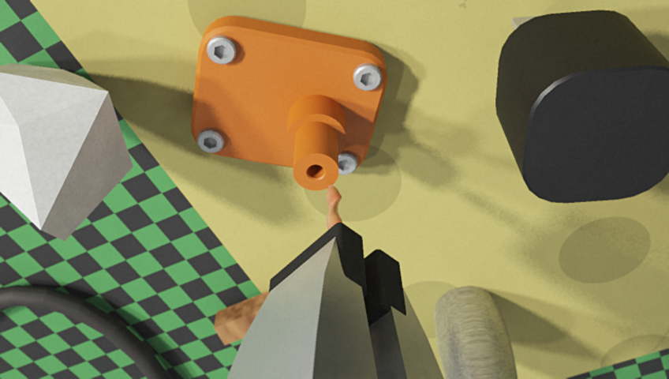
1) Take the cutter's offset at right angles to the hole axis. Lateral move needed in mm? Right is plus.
-4.0 mm
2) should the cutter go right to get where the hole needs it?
no
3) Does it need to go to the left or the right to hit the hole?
left
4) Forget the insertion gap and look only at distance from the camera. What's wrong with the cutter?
Too far from the camera.
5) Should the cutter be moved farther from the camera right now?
No
